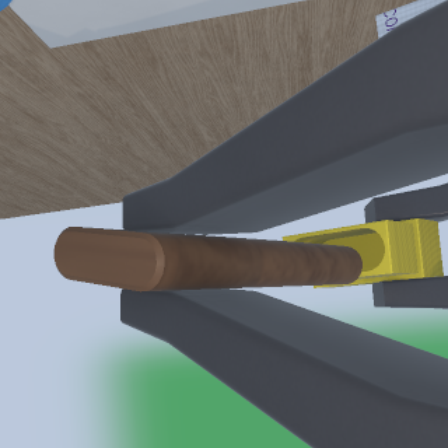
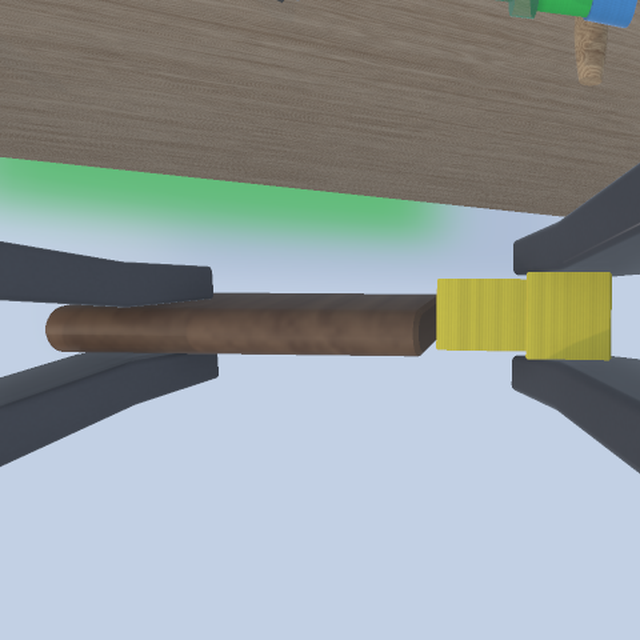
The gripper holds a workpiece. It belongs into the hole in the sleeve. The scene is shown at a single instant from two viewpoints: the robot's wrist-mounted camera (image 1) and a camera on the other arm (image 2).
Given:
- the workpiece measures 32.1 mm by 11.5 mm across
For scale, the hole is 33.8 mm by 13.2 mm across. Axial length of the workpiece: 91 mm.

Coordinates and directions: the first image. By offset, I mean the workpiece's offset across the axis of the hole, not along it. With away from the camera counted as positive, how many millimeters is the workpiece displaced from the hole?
2.8 mm
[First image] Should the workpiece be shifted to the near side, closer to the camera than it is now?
Yes
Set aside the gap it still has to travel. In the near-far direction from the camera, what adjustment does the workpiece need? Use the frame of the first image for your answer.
Move it nearer the camera.
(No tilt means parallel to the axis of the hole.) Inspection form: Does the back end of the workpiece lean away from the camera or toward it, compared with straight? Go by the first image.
The back end leans 2° toward the camera.
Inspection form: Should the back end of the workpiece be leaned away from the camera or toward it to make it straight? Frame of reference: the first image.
The back end should be leaned 2° away from the camera.
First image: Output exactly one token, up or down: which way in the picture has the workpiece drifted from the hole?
down
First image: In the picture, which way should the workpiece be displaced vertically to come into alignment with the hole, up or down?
Up
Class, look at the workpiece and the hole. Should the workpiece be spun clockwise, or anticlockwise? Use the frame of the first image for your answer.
anticlockwise
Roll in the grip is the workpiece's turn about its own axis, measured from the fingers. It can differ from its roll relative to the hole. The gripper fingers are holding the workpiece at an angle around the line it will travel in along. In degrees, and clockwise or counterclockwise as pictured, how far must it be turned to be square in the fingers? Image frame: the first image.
4 degrees, counterclockwise
